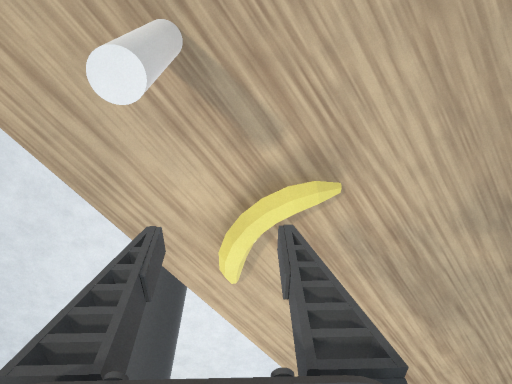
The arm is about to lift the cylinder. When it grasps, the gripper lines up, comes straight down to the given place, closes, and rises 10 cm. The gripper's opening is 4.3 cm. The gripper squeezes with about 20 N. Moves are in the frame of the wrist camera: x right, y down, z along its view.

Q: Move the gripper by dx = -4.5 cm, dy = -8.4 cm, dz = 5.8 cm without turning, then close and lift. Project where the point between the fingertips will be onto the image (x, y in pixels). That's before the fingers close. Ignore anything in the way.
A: (149, 70)

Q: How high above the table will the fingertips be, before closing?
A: 6.8 cm

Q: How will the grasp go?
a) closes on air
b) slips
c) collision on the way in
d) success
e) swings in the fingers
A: d

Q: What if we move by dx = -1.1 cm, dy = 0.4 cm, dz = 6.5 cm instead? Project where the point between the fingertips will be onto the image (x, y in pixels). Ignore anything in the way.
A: (213, 229)

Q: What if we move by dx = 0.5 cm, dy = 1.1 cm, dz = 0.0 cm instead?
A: (234, 267)

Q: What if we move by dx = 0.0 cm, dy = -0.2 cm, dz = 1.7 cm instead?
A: (225, 227)

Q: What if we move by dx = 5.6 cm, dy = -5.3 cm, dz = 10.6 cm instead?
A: (318, 139)
